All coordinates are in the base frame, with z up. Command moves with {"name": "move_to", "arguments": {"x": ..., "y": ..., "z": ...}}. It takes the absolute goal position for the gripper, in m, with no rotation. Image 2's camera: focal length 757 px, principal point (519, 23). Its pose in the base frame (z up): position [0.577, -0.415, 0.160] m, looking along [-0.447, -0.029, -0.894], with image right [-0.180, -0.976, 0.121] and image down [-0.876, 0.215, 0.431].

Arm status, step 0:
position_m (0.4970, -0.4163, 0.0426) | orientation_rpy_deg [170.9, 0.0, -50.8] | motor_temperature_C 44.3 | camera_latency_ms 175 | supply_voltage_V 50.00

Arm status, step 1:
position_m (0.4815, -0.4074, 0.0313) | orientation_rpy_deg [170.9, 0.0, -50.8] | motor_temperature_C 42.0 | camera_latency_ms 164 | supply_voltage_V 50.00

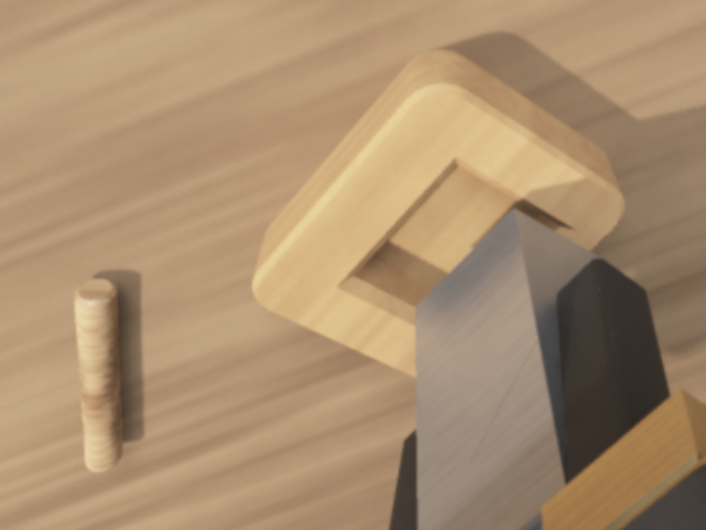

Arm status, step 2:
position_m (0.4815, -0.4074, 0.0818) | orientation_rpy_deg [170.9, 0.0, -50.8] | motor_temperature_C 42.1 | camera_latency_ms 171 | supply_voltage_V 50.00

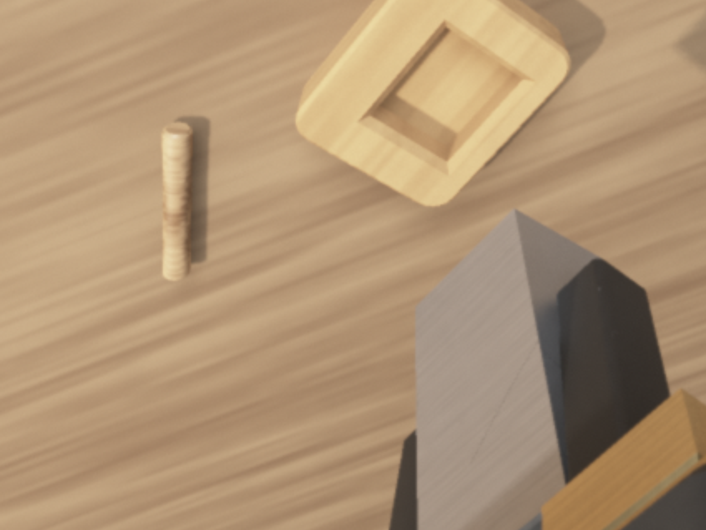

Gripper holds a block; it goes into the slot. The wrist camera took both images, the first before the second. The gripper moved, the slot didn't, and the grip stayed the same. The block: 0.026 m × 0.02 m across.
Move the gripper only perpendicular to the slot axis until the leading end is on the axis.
{"name": "move_to", "arguments": {"x": 0.4868, "y": -0.3998, "z": 0.0818}}
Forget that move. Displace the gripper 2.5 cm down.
{"name": "move_to", "arguments": {"x": 0.4815, "y": -0.4074, "z": 0.0568}}
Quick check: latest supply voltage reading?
50.00 V
